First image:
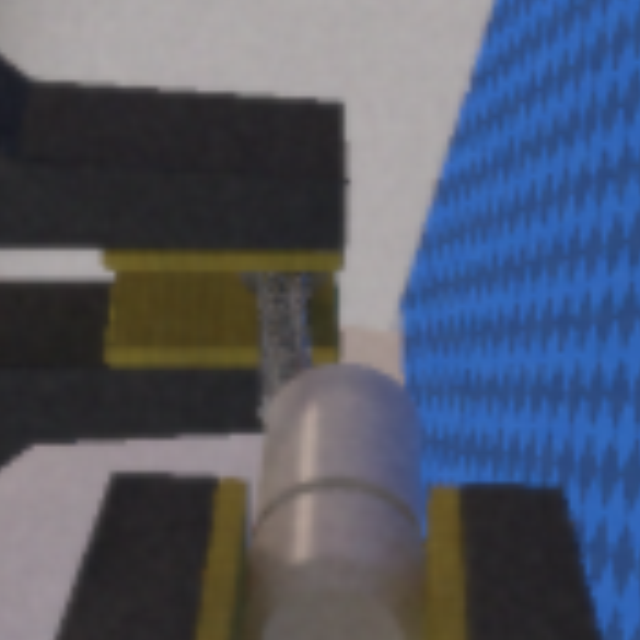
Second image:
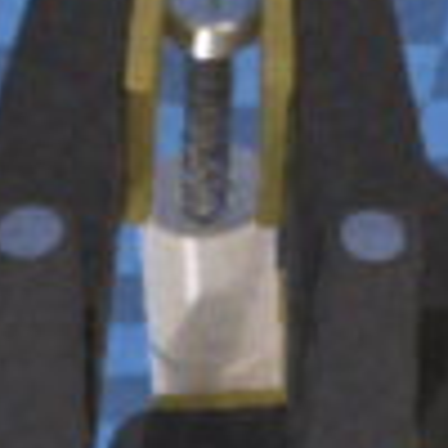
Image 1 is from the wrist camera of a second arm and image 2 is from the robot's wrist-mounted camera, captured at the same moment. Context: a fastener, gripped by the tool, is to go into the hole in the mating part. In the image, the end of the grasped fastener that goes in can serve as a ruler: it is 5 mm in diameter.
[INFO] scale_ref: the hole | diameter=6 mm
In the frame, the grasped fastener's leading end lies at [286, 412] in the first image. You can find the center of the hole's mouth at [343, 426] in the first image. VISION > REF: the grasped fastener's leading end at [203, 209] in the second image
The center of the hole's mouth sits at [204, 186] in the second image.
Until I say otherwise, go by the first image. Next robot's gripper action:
Tilt the fastener's back end 4° right and 5° away from the camera, pivoting on its leading end. Shift the fastener 5.4 mm right. Then guide it straight in.

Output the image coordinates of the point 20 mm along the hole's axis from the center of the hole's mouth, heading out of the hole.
[349, 316]

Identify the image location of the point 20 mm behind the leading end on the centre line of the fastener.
[284, 289]

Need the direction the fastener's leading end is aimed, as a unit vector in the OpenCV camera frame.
[0.09, 0.51, -0.85]

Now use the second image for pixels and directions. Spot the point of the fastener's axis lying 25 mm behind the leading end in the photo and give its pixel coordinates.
[212, 16]

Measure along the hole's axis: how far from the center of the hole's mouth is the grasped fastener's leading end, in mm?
1.7 mm

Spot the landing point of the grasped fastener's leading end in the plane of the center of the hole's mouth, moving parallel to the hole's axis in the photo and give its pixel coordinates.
[204, 223]

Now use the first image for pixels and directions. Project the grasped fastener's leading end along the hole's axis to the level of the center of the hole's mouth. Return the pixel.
[285, 423]
